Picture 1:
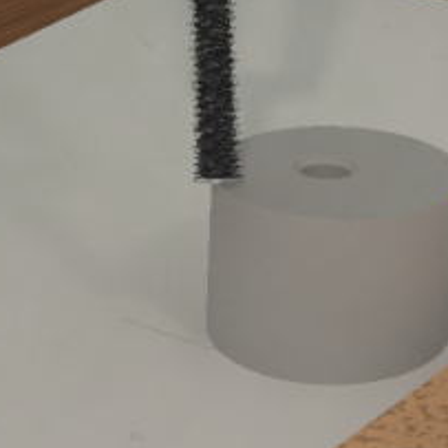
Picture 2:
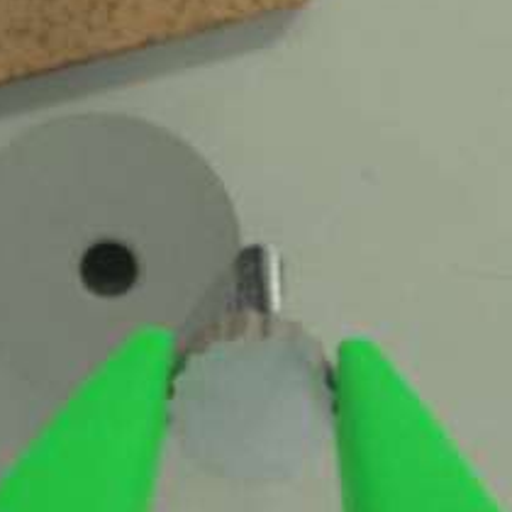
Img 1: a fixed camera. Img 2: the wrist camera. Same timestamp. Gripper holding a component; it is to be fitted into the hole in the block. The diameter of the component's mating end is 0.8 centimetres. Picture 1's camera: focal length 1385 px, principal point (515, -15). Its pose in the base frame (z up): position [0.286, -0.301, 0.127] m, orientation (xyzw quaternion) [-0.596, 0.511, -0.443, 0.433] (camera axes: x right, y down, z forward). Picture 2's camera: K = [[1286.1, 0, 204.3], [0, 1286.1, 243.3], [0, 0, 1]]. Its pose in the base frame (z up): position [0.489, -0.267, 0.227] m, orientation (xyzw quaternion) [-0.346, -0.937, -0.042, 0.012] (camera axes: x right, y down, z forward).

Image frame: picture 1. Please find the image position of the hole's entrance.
(326, 167)
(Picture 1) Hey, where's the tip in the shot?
(217, 180)
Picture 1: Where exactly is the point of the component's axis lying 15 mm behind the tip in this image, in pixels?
(214, 85)
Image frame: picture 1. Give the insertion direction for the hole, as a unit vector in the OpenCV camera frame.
[-0.09, 0.97, 0.23]
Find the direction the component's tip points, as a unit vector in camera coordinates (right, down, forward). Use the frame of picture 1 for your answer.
[0.04, 1.00, -0.04]
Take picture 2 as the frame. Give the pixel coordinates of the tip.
(258, 268)
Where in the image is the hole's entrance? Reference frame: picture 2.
(108, 270)
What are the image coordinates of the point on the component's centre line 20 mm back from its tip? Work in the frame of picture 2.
(255, 324)
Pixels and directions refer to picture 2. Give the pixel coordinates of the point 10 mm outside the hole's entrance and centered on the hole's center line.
(106, 277)
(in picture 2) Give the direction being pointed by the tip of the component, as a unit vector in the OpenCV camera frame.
[0.06, -0.35, 0.94]
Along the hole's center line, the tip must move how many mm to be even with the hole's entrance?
2.4 mm
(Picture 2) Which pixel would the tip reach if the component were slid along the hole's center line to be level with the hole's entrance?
(256, 267)
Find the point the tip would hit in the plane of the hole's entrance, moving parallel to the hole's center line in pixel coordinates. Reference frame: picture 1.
(217, 194)
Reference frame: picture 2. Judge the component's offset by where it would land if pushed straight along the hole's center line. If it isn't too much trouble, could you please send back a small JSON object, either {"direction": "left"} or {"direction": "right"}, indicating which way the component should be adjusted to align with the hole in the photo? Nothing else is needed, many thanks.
{"direction": "left"}
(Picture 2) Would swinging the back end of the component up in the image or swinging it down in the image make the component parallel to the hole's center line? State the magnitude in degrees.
16° up
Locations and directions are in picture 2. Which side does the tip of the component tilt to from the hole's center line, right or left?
Right
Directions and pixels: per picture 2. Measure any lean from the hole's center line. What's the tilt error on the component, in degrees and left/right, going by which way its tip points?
6° right
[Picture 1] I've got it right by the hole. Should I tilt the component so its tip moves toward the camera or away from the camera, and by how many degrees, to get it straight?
Tip away from the camera, 17°
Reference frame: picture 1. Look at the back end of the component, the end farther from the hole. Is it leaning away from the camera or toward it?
Away
